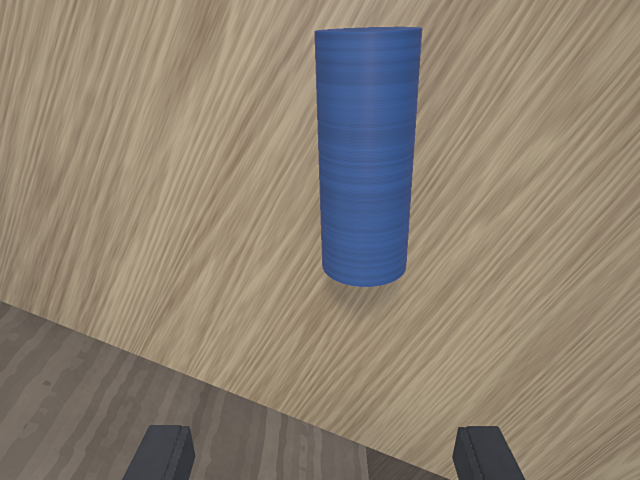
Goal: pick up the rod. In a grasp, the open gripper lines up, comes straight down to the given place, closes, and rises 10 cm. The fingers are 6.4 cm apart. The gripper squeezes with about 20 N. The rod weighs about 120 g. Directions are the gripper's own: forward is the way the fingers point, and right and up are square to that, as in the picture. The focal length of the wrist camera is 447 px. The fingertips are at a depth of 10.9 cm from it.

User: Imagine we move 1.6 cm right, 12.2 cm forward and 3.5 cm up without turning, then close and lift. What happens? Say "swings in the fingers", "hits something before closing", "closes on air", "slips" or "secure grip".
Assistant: secure grip

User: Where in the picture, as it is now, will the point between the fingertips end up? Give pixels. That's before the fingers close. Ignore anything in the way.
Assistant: (358, 157)

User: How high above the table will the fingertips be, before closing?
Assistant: 1.3 cm
